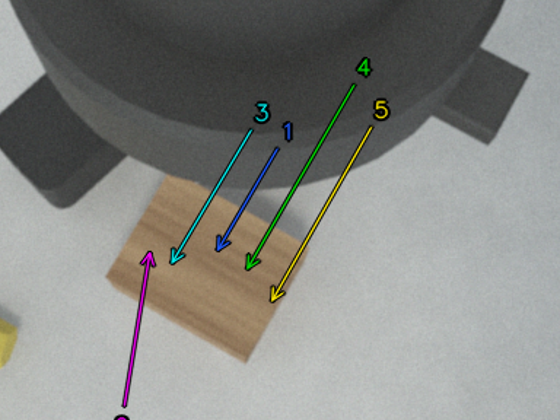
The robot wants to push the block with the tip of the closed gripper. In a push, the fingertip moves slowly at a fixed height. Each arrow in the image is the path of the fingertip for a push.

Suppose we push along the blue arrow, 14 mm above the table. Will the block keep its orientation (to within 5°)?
Yes.
